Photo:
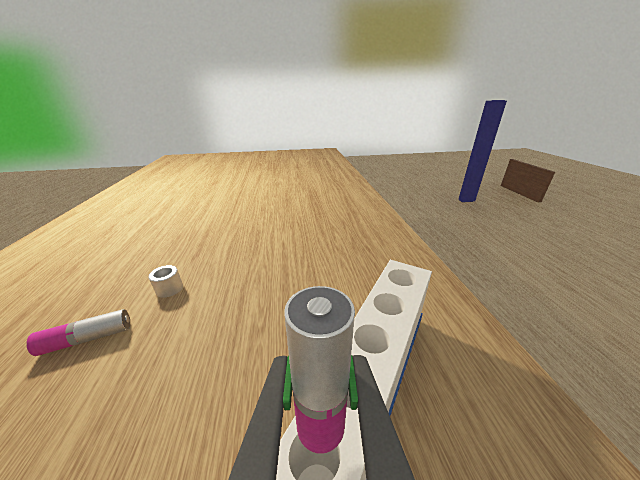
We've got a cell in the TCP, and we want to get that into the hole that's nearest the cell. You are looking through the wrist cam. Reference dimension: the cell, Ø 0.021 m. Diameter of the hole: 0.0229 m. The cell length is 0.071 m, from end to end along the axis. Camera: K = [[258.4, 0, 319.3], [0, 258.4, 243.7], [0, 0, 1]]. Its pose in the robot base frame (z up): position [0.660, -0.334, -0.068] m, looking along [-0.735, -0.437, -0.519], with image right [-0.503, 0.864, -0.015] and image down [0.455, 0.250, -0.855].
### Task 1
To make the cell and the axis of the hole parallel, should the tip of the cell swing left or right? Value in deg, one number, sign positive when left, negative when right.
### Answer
0
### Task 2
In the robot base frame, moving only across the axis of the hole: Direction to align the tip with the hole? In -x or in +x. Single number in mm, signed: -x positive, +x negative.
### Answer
-6.9
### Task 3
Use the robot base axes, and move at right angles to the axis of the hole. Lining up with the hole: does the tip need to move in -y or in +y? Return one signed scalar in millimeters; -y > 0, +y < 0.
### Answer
-0.6
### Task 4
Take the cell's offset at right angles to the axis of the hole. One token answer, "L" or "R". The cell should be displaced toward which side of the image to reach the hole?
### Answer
L
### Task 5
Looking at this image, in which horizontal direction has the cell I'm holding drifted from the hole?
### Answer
To the right.
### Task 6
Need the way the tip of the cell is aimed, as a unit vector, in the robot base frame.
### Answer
[0.01, 0.00, -1.00]
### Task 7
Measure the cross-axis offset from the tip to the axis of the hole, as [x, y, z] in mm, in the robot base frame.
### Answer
[6.9, 0.6, 0.0]
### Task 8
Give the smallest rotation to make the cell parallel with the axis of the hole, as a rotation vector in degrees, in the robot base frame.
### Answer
[0, 1, 0]
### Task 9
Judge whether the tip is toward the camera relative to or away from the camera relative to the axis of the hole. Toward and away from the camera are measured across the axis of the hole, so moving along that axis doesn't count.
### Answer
away
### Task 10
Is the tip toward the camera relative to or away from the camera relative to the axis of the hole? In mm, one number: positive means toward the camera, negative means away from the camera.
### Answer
-6.1
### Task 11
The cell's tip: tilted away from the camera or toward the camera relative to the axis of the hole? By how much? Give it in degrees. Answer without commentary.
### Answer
0°
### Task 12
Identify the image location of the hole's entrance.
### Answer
(314, 454)
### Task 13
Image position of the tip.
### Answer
(320, 425)
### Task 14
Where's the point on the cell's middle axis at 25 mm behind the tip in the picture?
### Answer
(320, 392)
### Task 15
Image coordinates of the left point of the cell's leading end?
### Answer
(296, 426)
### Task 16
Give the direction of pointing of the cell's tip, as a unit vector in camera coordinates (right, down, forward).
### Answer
[0.01, 0.86, 0.51]
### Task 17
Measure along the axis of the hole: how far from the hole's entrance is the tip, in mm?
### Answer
12.7 mm
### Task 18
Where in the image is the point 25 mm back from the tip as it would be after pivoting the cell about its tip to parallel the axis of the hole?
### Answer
(319, 393)
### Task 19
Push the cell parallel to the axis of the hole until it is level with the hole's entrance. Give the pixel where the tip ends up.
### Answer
(321, 438)
